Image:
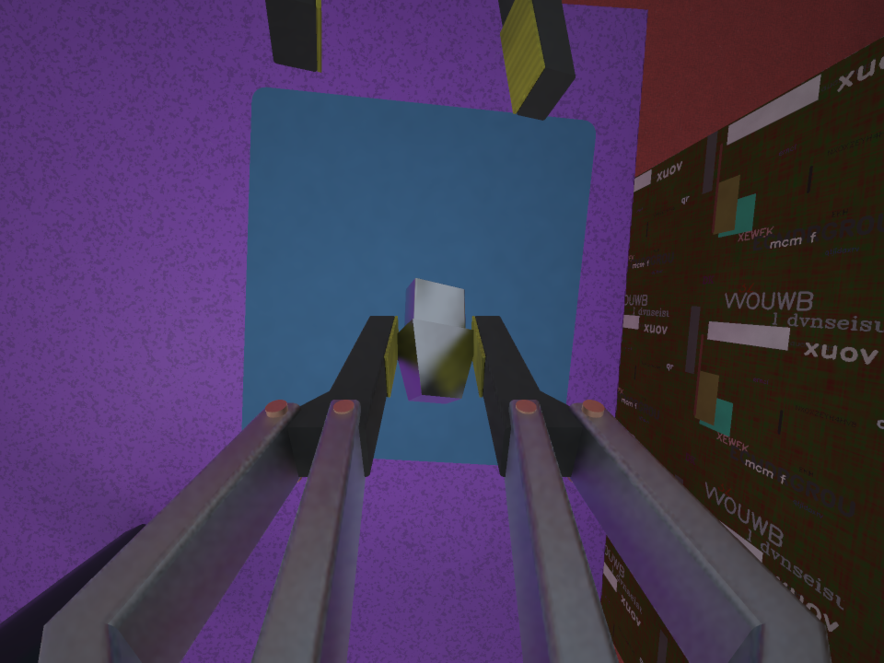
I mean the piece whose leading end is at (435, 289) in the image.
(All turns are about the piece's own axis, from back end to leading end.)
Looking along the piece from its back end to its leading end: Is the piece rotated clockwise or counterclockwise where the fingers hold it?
Clockwise
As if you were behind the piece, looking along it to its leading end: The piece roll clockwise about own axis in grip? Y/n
Yes
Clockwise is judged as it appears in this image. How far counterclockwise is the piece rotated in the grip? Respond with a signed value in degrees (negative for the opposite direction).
-25
